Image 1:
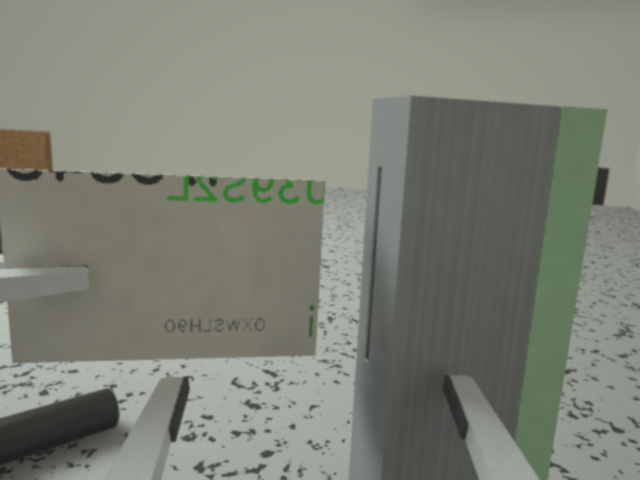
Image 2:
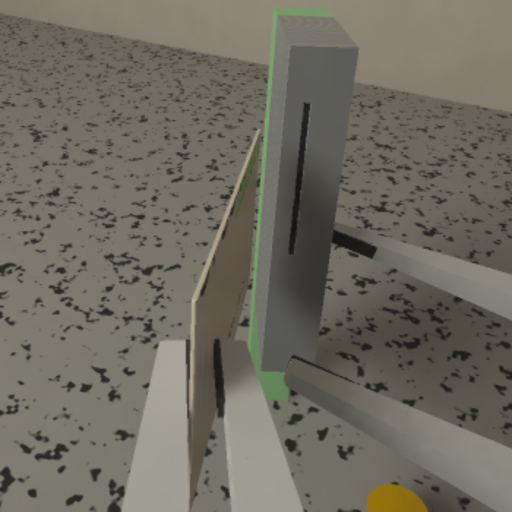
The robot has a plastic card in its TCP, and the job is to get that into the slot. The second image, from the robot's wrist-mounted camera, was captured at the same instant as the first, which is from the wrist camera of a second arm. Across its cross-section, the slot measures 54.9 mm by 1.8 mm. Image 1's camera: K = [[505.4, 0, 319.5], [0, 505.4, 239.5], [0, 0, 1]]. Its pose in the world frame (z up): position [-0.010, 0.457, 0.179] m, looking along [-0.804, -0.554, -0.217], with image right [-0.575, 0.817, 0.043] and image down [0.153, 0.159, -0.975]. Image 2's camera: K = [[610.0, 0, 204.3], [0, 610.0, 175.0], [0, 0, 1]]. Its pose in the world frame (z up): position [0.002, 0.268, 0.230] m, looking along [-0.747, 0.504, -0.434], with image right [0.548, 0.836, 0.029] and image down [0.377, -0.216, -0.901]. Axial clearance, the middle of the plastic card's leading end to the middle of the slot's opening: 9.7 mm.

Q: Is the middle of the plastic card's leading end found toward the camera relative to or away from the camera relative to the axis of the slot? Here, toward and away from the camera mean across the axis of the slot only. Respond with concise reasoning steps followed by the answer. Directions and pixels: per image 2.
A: Image 2: tip at (253,208), slot at (299,183)
Image 1: tip at (320,271), slot at (372,267)
Let g be the gap along the axis, d the offset away from image 2's camera, and s the offset to the right in image 2
s ≈ -15.7 mm
In image 2 it looks 4.1 mm out along the axis: 0.46 g + 0.88 d + 0.08 s = 4.1
In image 1 it looks 15.7 mm out along the axis: 0.9 g + 0.03 d - 0.44 s = 15.7
Solving: g = 9.7 mm, d = 1.0 mm
Final answer: away

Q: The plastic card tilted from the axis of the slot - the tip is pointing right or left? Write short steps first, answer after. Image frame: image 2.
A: Tip at (253,208)
50 mm back along its center line: (224,303)
If it were straight, that would be at (263,308)
The difference has a component of 36.8 px left
At about 4.12 px/mm, that's 36.8 / 4.12 = 8.9 mm
Its rear end leans asin(8.9 / 50) = 10° that way, so its tip points right
Final answer: right

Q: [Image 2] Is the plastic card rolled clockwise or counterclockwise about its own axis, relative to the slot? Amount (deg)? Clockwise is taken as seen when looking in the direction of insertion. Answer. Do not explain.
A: 0 degrees

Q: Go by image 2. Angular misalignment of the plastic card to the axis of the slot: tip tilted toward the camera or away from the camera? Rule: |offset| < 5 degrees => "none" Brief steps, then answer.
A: Tip at (253,208)
50 mm back along its center line: (224,303)
If it were straight, that would be at (263,308)
The difference has a component of 8.9 px toward the camera
At about 3.36 px/mm, that's 8.9 / 3.36 = 2.6 mm
Its rear end leans asin(2.6 / 50) = 3° that way, so its tip points away from the camera
Final answer: none

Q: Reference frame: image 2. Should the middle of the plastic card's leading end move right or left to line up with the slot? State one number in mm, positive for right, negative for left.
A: 15.7
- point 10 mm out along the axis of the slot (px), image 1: (339,270)
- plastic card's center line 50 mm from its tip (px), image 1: (144,270)
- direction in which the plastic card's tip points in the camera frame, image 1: [0.98, 0.02, 0.17]
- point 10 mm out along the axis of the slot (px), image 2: (302,198)
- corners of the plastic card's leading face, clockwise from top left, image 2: (257,132), (260,133), (249,276), (247,276)
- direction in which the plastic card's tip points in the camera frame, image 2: [0.21, -0.41, 0.89]
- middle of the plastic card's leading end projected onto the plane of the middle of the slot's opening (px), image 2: (251,194)
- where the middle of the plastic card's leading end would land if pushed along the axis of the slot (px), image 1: (350,269)

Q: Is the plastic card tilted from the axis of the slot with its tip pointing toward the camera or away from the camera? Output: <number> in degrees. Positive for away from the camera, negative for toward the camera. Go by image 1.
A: -10

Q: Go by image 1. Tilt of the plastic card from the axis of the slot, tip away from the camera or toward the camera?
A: toward
